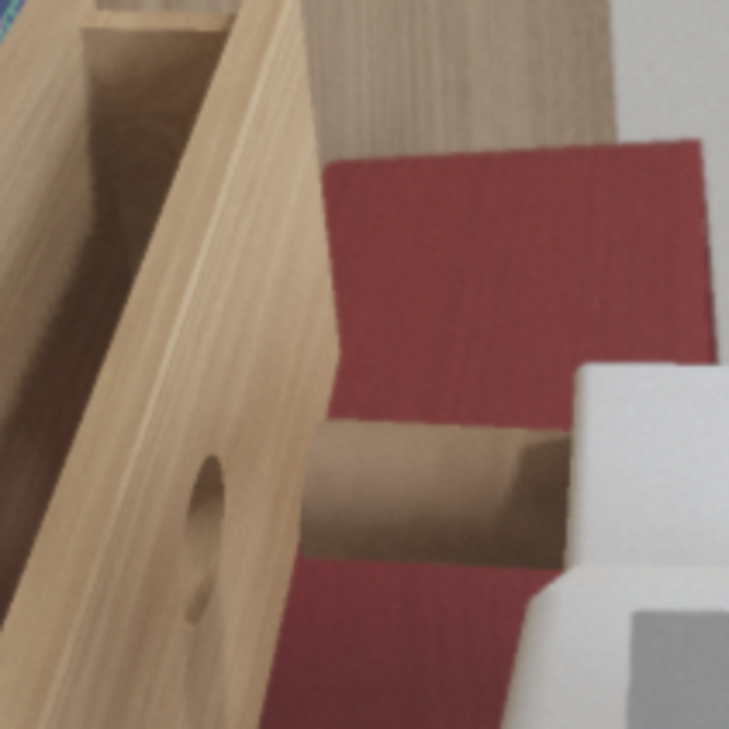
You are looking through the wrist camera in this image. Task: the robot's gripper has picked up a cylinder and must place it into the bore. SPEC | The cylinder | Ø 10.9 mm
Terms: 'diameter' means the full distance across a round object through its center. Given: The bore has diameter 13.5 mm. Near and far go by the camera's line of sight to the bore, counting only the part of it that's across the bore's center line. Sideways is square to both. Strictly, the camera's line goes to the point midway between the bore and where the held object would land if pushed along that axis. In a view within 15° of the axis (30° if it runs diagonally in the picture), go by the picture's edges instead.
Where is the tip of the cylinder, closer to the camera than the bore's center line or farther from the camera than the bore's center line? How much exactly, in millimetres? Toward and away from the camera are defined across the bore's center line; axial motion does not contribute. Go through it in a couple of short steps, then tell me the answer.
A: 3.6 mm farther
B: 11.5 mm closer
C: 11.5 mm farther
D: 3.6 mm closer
Tip at (314, 487), bore at (203, 537)
Gap along the axis ≈ 9.7 mm
Pushed straight in, it lands at (199, 485)
Its miss has a component of 10.5 px closer to the camera
Scale that way ≈ 2.92 px/mm
Offset = 10.5 / 2.92 = 3.6 mm
So: D

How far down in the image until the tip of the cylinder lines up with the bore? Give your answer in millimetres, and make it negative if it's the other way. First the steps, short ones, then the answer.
Tip at (314, 487), bore at (203, 537)
Gap along the axis ≈ 9.7 mm
Pushed straight in, it lands at (199, 485)
Its miss has a component of 52.7 px up in the image
Scale that way ≈ 12.82 px/mm
Offset = 52.7 / 12.82 = 4.1 mm
So: 4.1
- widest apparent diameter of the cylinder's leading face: 140 px
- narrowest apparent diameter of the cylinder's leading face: 23 px
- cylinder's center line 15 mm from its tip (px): (491, 496)
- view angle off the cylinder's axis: 80°
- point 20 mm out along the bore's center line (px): (437, 541)
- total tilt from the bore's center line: 2°
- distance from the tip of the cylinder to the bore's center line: 5.5 mm
